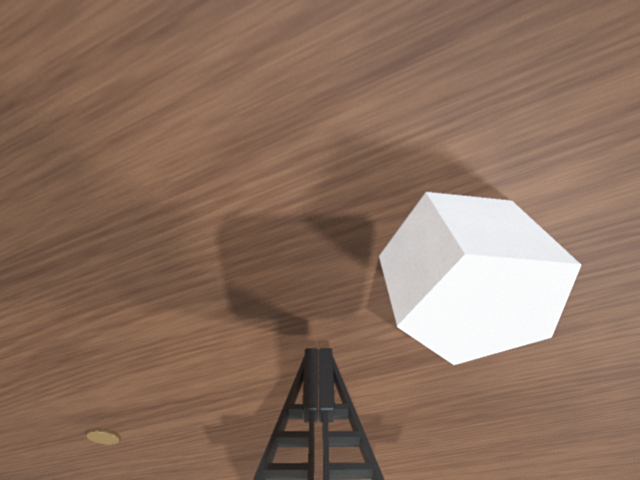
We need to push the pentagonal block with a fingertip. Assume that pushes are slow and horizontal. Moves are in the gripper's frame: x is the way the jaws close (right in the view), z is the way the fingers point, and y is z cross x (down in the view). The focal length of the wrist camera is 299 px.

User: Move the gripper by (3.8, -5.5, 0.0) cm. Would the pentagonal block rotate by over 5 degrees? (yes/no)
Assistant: yes

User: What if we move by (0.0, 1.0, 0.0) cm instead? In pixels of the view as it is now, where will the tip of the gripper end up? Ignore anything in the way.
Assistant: (318, 368)
